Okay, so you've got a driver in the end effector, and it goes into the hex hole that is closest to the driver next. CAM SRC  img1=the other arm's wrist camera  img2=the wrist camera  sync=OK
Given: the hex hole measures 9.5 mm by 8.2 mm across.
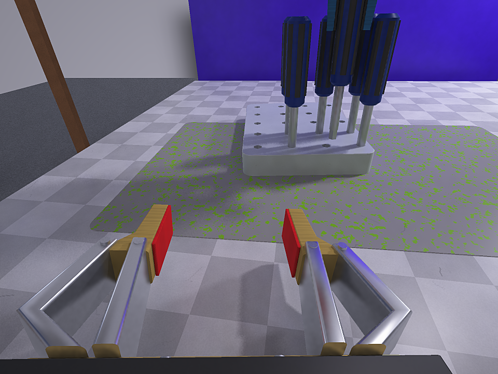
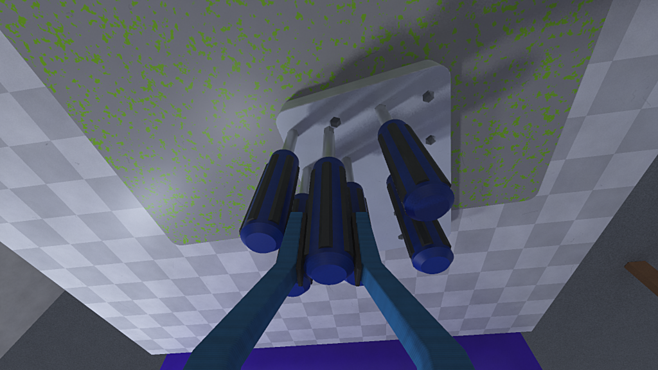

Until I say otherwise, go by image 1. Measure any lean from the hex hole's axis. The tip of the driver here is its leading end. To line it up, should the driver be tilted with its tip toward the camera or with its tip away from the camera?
Tilt it 2° with its tip away from the camera.
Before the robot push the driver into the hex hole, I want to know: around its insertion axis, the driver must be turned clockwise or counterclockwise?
Counterclockwise
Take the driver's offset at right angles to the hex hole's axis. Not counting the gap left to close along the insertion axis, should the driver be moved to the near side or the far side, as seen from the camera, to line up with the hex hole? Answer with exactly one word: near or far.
near
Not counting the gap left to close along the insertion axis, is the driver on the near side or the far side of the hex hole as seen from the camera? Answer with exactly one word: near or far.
far
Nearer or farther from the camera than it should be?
farther
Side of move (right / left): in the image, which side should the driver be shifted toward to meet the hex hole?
Left
